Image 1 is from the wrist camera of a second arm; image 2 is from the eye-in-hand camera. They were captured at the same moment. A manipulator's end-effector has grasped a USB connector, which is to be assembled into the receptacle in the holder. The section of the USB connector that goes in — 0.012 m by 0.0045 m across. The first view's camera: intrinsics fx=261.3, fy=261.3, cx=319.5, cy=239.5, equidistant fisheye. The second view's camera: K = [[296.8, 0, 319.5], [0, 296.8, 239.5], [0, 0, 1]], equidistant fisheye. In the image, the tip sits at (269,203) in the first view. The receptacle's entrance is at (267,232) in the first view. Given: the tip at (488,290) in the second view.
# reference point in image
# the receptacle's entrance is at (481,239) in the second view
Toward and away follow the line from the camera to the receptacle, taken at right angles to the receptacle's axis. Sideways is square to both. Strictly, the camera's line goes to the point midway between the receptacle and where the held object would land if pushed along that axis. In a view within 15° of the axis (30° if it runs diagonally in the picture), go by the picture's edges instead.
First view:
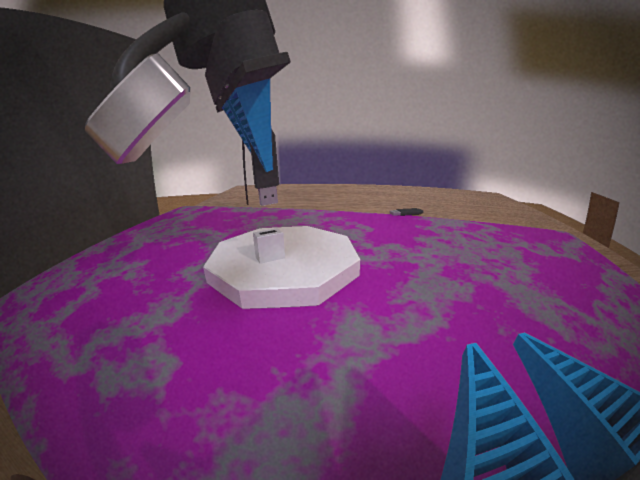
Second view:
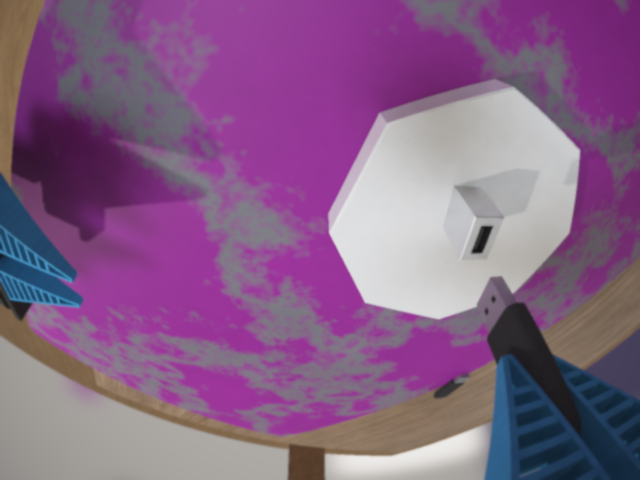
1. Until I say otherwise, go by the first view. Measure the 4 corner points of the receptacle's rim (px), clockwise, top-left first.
(258,232), (274,230), (277,231), (260,235)

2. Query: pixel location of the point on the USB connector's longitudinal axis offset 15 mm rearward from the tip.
(266,182)

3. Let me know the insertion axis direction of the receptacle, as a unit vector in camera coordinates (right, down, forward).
[0.01, 0.93, 0.36]

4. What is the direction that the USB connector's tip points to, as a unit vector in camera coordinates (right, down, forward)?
[0.06, 0.93, 0.36]

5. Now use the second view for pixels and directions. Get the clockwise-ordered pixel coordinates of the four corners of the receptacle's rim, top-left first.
(481,225), (493,225), (482,253), (470,253)

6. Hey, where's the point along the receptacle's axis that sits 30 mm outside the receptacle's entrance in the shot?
(517,305)

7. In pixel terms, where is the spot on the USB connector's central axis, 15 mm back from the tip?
(509,330)

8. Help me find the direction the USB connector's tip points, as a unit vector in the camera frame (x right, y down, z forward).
[-0.02, -0.61, 0.79]

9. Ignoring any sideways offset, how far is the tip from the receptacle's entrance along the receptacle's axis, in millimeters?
23 mm

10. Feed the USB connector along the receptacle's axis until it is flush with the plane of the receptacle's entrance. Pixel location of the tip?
(463,240)

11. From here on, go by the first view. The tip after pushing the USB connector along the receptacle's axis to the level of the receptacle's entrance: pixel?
(271,235)

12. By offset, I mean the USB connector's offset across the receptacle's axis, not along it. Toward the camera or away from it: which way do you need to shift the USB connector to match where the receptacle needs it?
Away

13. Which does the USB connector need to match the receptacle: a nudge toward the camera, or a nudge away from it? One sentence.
It needs a nudge away from the camera.

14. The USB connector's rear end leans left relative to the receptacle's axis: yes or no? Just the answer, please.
yes

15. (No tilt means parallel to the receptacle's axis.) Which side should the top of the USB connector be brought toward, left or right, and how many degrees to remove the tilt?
Right, 2°

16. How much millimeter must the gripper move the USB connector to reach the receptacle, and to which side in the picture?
2 mm to the left

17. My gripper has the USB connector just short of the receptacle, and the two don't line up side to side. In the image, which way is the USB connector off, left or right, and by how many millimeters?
Right, 2 mm

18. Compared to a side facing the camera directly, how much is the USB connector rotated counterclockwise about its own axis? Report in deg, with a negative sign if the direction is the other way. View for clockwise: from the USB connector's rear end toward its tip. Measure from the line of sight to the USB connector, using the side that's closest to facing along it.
15
